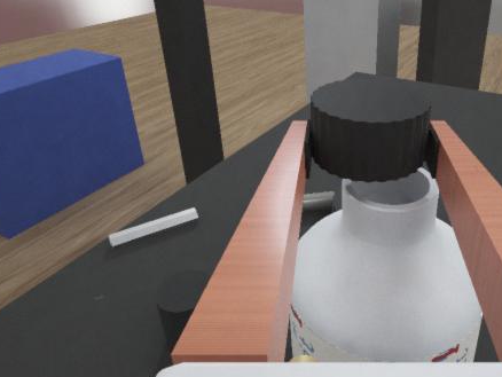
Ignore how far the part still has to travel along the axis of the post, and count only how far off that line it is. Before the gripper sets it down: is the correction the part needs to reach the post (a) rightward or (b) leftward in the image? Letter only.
a
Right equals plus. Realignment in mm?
9.4 mm
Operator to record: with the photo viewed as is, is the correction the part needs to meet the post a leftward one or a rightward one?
Rightward
